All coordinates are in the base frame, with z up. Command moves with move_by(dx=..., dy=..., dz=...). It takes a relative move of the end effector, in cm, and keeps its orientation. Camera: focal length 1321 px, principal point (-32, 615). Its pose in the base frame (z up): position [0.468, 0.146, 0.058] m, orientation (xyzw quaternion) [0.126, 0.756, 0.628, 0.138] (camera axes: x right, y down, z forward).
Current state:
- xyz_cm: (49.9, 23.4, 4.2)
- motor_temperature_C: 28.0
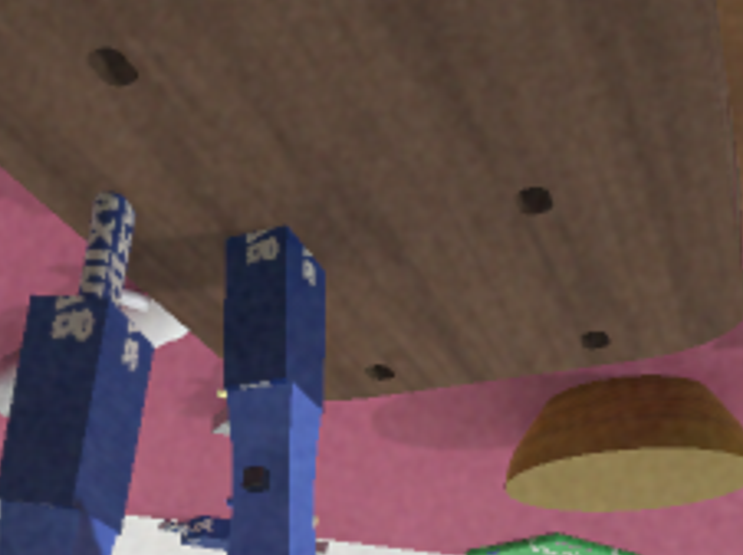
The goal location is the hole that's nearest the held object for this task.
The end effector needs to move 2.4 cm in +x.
move_by(dx=2.4, dy=0.0, dz=0.0)

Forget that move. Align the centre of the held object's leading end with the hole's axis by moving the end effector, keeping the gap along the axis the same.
move_by(dx=0.0, dy=-0.1, dz=0.0)
